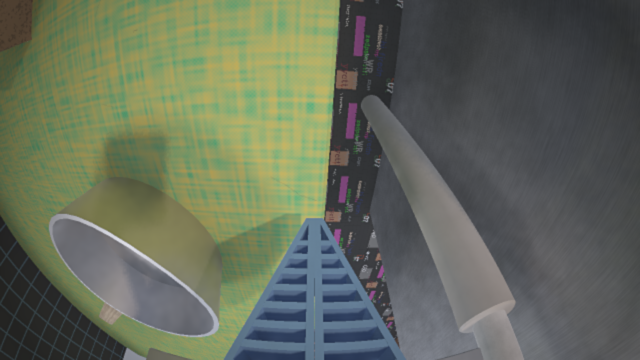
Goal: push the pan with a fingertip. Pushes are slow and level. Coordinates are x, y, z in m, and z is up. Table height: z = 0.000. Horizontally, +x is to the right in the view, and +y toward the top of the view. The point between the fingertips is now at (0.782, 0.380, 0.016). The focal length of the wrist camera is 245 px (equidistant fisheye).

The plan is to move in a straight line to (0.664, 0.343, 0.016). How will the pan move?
It slides along with almost no turn.
